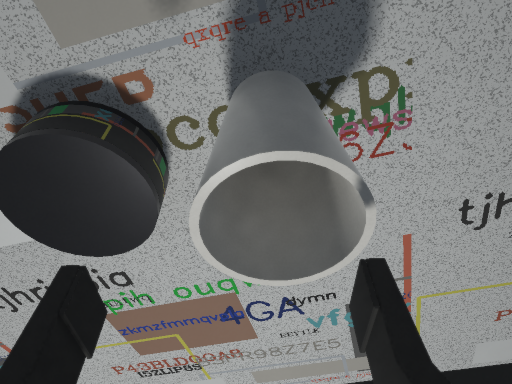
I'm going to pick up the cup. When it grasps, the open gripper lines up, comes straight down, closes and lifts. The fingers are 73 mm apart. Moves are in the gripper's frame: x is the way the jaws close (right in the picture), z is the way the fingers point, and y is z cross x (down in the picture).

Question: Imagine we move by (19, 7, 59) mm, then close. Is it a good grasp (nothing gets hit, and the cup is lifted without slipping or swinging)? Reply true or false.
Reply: true
